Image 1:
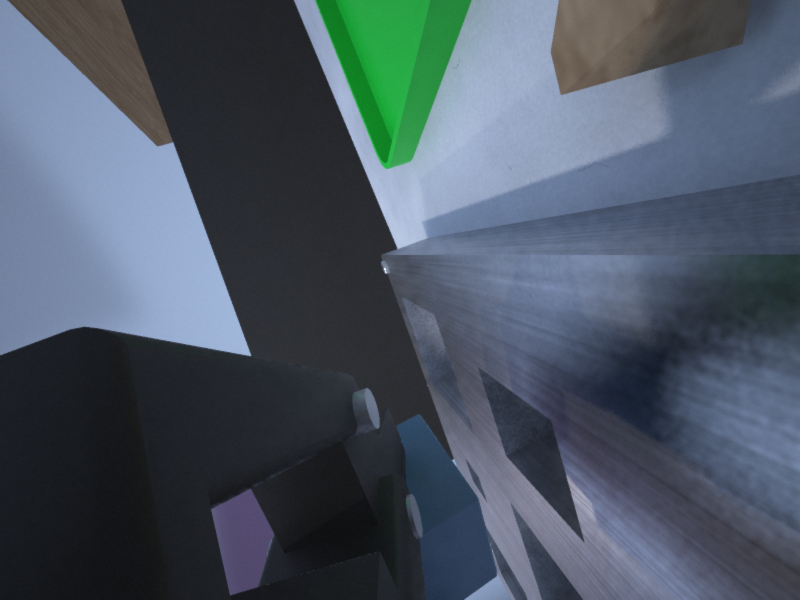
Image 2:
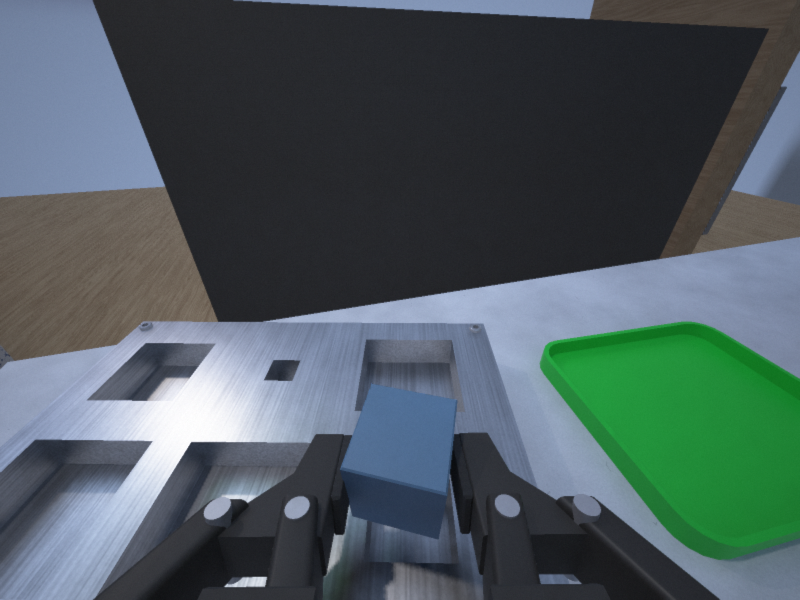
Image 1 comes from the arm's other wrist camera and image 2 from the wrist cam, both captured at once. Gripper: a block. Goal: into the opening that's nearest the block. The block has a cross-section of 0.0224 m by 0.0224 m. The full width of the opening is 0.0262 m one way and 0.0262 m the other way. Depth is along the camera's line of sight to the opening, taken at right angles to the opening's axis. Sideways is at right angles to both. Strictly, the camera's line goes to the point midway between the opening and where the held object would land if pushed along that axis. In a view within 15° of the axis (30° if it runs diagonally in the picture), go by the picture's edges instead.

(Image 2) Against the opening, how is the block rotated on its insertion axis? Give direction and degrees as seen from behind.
Clockwise 12.2°
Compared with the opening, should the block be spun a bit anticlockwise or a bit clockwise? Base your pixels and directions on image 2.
anticlockwise
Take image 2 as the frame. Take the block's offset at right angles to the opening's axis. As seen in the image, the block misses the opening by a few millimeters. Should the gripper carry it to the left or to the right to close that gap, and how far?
To the right, 2.1 mm
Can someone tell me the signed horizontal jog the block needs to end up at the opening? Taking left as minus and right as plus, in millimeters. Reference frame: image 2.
+2.1 mm
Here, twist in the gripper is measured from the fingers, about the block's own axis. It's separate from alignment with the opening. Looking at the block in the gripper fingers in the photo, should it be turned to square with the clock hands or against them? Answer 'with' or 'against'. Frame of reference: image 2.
against
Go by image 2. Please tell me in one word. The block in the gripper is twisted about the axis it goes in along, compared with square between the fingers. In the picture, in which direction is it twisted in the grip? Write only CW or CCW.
CW
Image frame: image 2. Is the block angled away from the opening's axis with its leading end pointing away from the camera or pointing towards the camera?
away
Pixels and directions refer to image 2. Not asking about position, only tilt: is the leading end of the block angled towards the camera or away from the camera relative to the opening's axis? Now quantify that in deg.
away, 5.1°
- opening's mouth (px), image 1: (523, 442)
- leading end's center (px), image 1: (456, 487)
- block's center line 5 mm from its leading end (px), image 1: (434, 500)
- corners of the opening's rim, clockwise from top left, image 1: (477, 366), (551, 420), (585, 543), (506, 455)
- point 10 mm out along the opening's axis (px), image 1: (481, 463)
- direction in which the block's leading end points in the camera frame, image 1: [0.89, -0.38, 0.25]
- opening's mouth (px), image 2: (410, 510)
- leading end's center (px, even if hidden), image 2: (403, 482)
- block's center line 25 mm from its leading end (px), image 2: (403, 435)
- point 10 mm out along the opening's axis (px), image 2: (411, 493)
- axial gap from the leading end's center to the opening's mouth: 16.8 mm
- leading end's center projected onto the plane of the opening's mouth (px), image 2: (403, 511)
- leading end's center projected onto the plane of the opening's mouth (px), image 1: (526, 451)
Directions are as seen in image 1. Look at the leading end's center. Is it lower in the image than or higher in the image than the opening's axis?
lower
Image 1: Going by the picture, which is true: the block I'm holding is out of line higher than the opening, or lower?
lower
